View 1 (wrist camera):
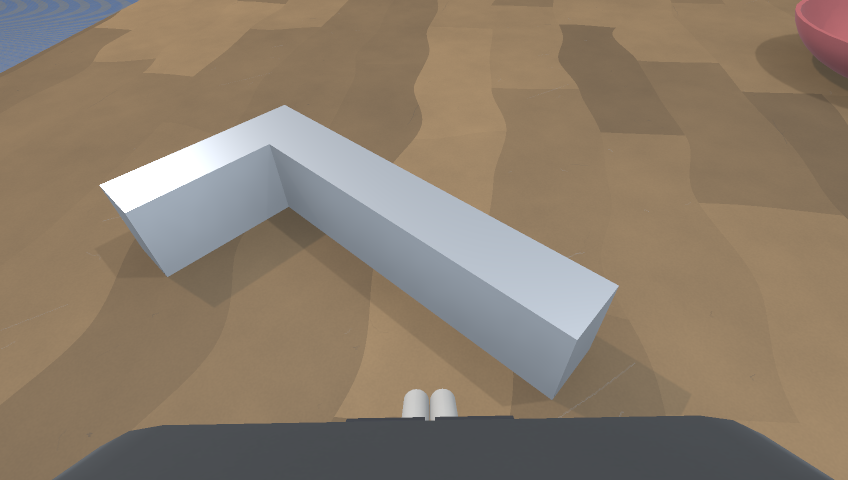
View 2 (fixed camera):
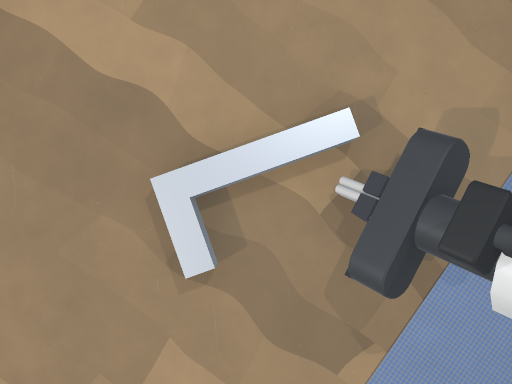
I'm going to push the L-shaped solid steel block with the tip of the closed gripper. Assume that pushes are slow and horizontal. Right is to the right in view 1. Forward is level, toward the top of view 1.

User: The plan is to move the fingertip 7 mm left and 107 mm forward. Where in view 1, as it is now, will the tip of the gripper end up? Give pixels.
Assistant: (413, 186)

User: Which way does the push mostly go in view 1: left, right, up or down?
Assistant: up

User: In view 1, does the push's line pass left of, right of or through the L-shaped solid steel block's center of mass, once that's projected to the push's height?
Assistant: Right of it

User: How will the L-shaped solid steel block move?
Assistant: It slides, and turns counterclockwise by about 35° (seen from above).
